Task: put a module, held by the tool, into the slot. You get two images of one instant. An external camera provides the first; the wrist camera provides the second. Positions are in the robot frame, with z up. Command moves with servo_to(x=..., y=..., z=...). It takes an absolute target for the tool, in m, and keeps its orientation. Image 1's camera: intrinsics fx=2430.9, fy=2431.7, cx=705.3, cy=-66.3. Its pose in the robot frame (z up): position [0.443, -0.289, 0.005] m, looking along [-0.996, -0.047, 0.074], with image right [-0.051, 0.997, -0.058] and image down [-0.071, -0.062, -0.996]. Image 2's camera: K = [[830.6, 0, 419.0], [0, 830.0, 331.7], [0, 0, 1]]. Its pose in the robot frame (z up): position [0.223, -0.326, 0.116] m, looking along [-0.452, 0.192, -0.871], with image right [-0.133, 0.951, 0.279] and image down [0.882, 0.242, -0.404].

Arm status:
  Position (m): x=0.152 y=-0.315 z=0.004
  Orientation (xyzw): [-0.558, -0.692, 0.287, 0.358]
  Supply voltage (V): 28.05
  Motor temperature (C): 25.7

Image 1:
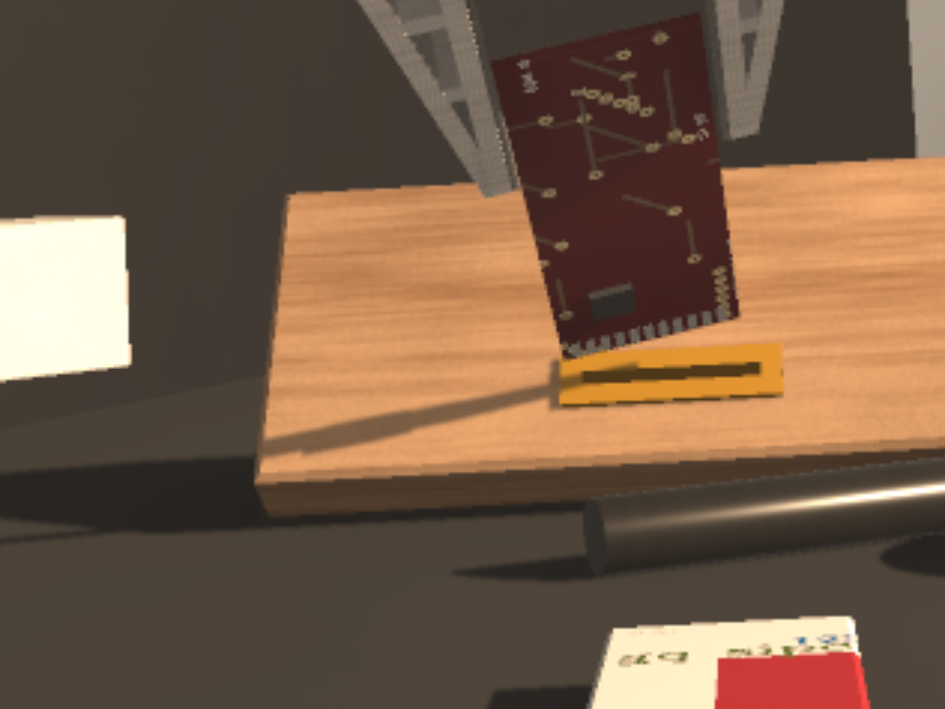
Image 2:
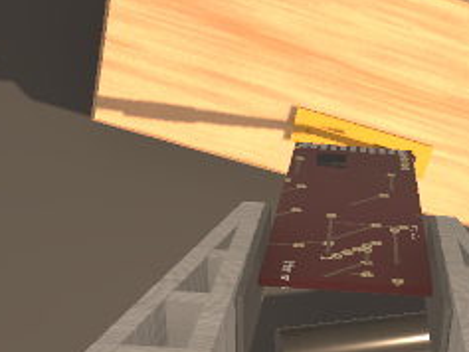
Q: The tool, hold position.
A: servo_to(x=0.152, y=-0.315, z=0.004)

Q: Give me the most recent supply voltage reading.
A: 28.05 V
